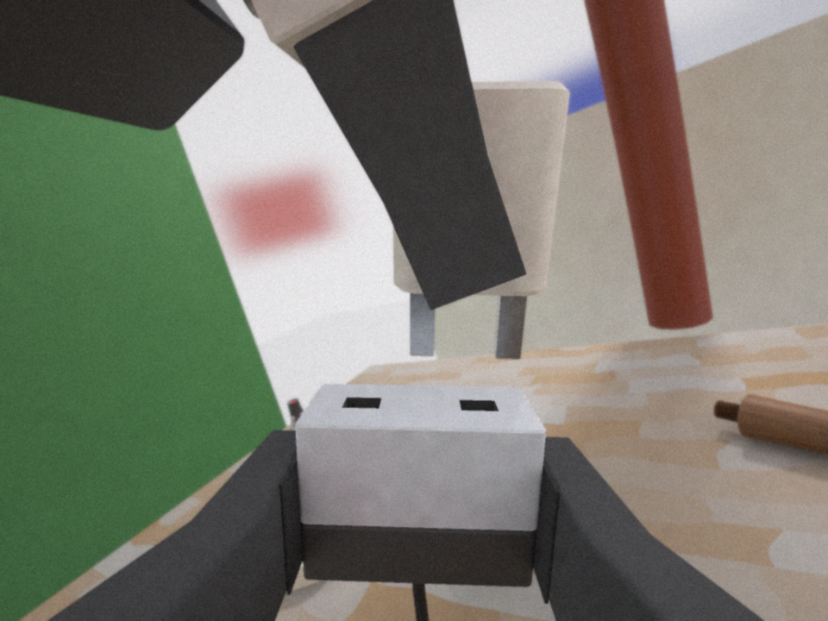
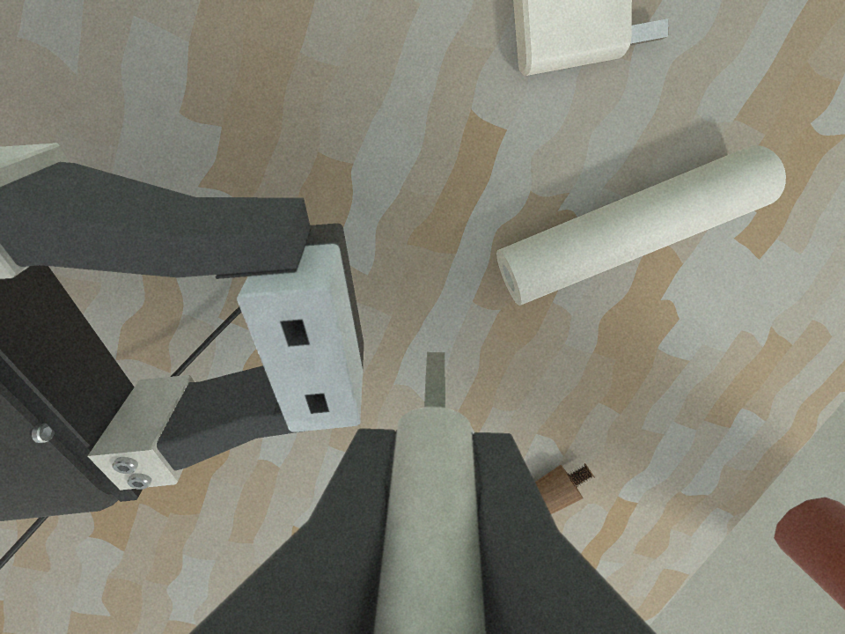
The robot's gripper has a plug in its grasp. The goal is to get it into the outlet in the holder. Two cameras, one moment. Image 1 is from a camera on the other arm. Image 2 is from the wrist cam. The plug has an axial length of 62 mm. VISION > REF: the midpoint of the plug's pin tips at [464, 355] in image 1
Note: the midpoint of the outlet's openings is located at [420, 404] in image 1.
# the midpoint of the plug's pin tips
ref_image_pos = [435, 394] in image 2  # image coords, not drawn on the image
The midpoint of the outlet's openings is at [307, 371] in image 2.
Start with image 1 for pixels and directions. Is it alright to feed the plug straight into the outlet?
No. Swing the plug's tail end 7° to the far side, pivoting on its tip. Twist it 2° counterclockwise, as seen from its tail end. Shift the plug 9 mm left and 29 mm to the near side. Then guide it straight in.

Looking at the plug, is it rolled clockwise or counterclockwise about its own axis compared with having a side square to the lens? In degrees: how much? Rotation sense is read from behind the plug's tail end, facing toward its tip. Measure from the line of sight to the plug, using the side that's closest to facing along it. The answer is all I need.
counterclockwise, 5°
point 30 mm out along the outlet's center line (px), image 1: [423, 243]
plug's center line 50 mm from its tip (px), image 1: [475, 148]
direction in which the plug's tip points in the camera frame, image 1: [0.00, 0.94, 0.33]
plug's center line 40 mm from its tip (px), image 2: [430, 581]
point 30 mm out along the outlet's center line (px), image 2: [279, 501]
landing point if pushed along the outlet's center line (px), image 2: [434, 392]
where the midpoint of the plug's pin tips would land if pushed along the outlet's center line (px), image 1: [464, 356]

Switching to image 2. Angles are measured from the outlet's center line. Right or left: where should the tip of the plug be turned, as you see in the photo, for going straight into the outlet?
left
